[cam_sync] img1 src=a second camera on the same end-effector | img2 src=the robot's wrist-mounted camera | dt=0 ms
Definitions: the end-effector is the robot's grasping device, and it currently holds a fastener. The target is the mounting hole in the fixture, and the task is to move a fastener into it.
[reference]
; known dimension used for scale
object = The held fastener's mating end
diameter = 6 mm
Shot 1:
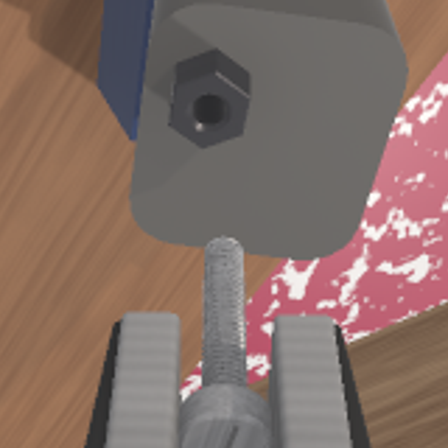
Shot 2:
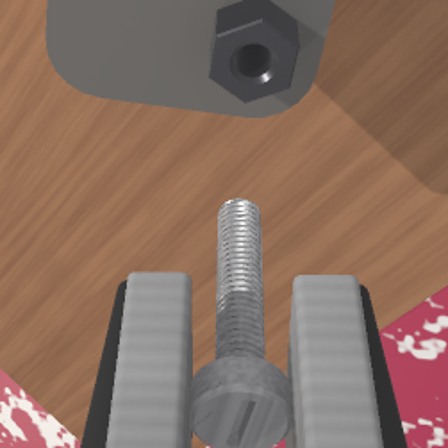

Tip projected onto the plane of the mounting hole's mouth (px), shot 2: (238, 64)
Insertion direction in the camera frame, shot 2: [0.07, -0.62, 0.78]
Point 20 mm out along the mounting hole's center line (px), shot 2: (255, 124)
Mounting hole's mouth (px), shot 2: (253, 63)
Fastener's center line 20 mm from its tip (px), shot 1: (224, 343)
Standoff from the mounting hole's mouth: 43.1 mm

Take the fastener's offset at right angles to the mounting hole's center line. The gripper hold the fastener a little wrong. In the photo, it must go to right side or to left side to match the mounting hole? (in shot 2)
Right side

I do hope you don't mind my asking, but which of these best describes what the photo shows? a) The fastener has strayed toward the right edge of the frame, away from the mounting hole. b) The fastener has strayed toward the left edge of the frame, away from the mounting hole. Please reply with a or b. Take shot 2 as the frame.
b
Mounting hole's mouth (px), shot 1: (209, 112)
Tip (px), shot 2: (239, 214)
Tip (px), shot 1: (223, 251)
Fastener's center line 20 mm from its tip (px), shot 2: (239, 312)

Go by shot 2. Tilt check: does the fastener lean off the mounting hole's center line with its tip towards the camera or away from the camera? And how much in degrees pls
0 degrees
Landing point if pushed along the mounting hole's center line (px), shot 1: (222, 111)
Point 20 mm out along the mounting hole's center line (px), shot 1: (208, 169)

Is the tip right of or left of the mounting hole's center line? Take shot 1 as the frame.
Right
